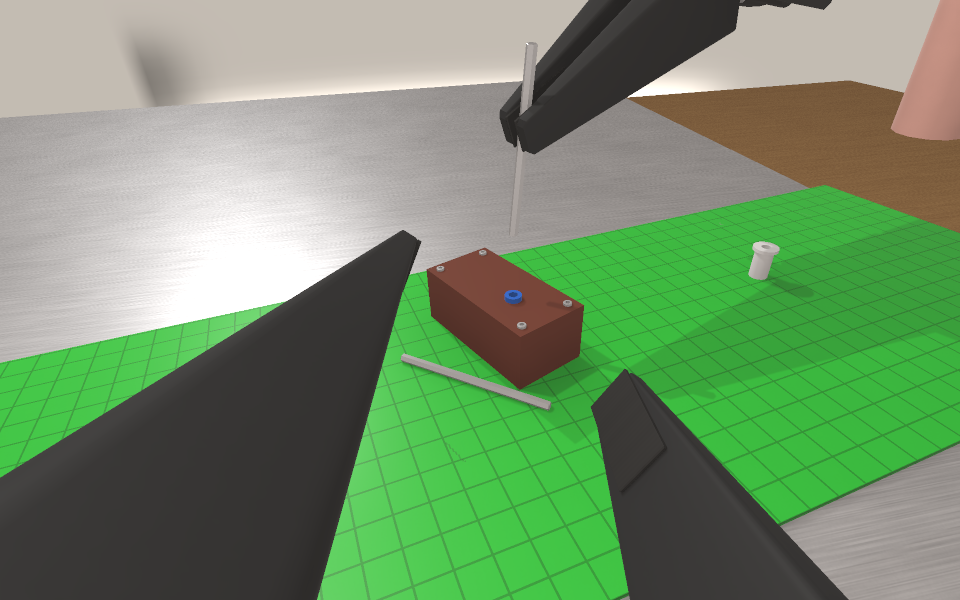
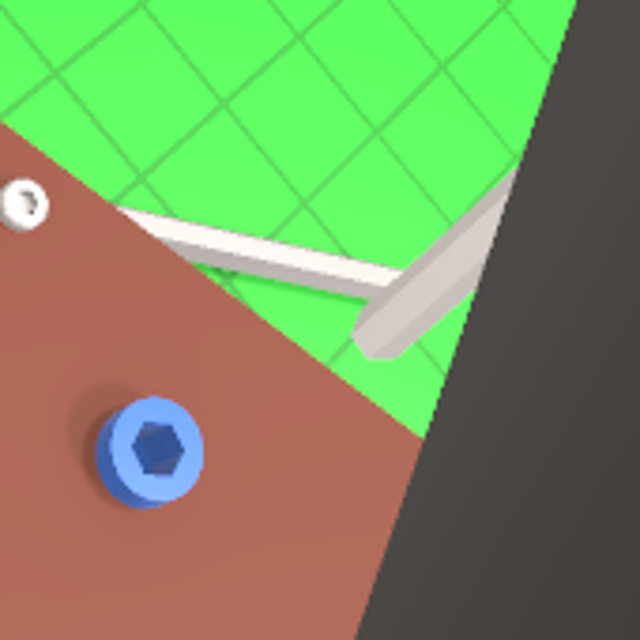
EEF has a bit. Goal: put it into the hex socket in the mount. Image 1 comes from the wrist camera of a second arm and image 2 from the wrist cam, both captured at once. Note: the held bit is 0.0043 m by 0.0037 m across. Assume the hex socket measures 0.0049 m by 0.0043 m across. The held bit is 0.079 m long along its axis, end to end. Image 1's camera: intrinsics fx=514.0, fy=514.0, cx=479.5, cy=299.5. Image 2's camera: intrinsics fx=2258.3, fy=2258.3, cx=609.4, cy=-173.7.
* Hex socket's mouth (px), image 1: (513, 294)
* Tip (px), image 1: (513, 234)
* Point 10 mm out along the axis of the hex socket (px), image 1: (513, 276)
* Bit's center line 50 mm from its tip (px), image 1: (523, 126)
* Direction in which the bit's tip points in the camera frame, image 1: [-0.04, 0.75, 0.66]
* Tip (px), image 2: (375, 337)
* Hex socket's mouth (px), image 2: (158, 448)
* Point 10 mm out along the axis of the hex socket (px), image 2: (220, 417)
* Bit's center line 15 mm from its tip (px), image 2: (472, 250)
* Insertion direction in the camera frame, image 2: [-0.62, 0.43, 0.65]
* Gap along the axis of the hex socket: 31.8 mm
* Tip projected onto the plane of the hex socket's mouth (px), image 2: (158, 446)
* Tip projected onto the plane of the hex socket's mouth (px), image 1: (513, 294)
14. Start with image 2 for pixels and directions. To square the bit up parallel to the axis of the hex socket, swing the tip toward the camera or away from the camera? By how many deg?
Toward, 4°
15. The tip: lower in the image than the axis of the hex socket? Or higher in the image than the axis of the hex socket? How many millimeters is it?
Higher, 0.2 mm
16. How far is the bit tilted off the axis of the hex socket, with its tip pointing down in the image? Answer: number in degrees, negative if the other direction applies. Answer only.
9
